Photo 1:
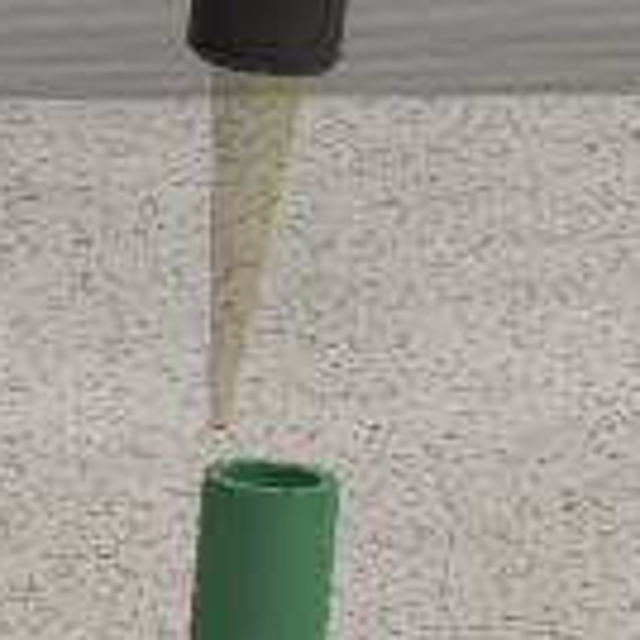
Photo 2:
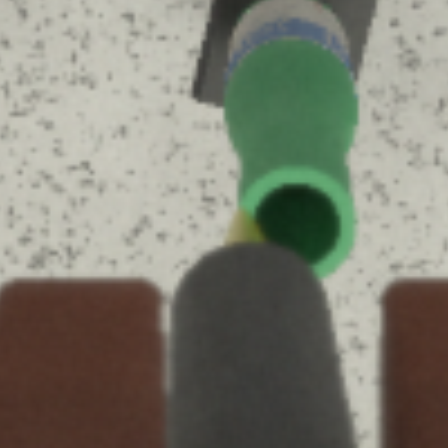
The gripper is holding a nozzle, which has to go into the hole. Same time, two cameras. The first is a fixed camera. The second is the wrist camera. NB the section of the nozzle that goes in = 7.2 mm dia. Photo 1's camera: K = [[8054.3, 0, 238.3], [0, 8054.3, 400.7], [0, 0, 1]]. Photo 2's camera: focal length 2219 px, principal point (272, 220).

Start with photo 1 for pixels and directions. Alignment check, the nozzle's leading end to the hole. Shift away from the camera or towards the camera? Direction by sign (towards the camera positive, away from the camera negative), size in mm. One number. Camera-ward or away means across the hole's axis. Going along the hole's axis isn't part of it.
-2.3
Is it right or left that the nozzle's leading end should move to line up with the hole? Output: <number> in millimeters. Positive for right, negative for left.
4.4
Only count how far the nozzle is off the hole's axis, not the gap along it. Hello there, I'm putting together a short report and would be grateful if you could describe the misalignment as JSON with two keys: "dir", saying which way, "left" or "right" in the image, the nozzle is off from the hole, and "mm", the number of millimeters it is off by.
{"dir": "left", "mm": 4.4}
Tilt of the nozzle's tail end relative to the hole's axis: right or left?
Right
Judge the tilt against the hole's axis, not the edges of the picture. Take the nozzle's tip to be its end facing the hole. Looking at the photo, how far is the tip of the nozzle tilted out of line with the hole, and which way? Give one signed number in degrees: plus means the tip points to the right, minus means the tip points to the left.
-2°
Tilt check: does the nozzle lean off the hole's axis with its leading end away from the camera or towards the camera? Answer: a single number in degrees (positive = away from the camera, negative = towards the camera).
-1
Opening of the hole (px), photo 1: (271, 475)
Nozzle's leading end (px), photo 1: (217, 426)
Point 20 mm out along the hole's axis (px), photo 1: (294, 215)
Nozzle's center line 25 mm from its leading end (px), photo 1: (257, 98)
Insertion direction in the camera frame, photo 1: [-0.08, 0.97, 0.22]
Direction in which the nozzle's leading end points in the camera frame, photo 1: [-0.12, 0.97, 0.21]
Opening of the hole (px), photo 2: (296, 226)
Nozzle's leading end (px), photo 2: (241, 216)
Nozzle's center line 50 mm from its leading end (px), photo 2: (258, 420)
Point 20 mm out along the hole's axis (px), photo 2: (299, 288)
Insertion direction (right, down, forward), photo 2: [0.00, -0.24, 0.97]
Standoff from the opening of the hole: 3.9 mm
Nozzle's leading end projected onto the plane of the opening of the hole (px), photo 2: (242, 205)
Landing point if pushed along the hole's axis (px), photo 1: (212, 477)
